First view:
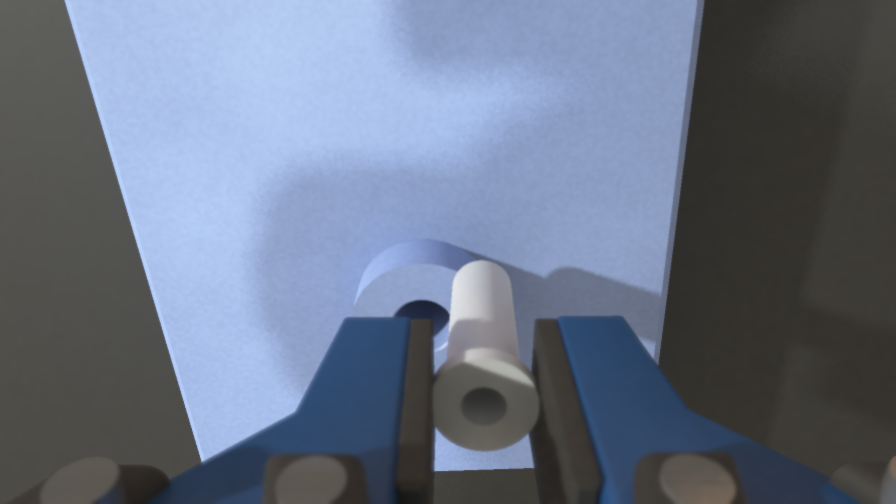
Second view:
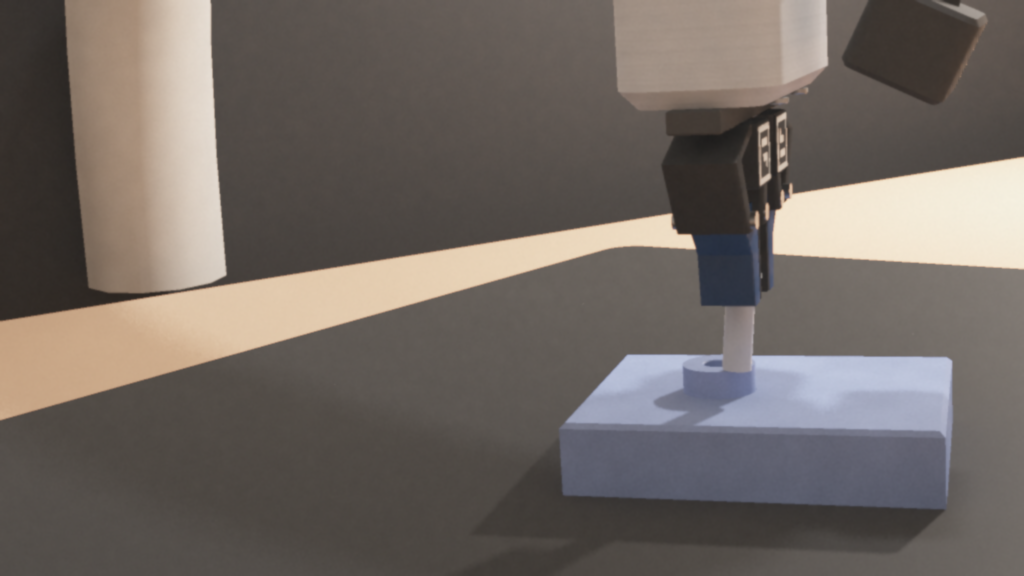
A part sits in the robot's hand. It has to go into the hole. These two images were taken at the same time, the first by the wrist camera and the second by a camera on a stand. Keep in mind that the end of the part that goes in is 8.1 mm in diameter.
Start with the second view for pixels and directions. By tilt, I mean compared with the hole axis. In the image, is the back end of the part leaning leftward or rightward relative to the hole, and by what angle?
Rightward, 4.7°
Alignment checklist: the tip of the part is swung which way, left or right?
left
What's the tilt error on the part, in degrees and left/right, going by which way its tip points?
4.7° left
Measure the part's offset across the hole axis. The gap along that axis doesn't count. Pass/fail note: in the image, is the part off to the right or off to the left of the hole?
Off to the right
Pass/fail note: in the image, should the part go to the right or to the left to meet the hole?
To the left
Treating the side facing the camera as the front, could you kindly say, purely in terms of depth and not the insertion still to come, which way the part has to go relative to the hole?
Toward the back
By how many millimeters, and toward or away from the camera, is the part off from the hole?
10 mm toward the camera.
